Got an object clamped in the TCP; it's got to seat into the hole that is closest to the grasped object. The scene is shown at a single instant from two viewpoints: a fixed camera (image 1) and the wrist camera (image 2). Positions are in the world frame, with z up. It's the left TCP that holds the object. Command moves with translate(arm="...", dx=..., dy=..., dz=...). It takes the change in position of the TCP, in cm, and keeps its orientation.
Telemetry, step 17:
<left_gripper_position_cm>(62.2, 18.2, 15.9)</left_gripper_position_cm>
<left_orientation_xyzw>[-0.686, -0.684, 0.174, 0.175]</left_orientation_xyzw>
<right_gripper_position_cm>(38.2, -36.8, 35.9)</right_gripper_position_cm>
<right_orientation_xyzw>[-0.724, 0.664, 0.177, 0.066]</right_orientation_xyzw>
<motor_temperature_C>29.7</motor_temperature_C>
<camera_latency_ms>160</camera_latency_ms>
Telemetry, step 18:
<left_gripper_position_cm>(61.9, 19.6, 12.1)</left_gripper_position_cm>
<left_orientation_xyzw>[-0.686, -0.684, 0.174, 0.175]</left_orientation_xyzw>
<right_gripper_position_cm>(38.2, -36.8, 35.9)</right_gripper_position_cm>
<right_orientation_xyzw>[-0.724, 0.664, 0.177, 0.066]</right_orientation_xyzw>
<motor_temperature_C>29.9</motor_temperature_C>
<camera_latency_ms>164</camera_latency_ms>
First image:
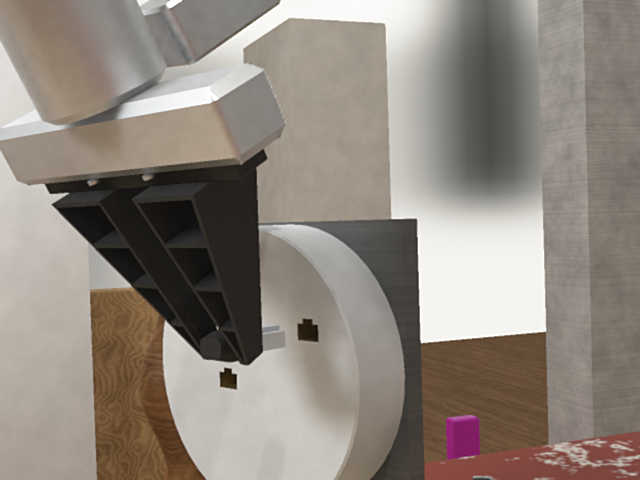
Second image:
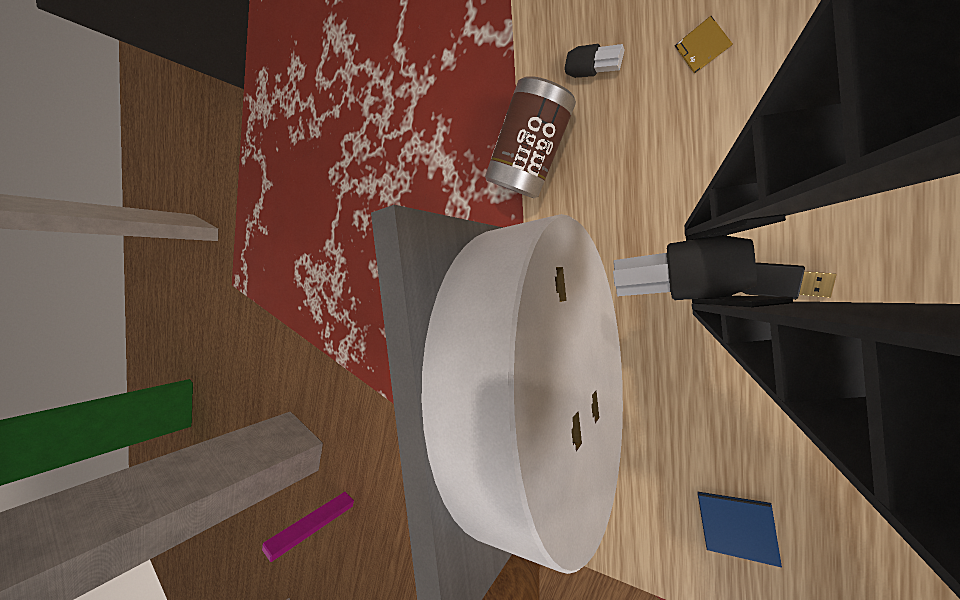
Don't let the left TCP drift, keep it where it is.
translate(arm="left", dx=0.0, dy=0.0, dz=0.0)

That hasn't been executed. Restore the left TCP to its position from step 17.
translate(arm="left", dx=0.3, dy=-1.4, dz=3.8)
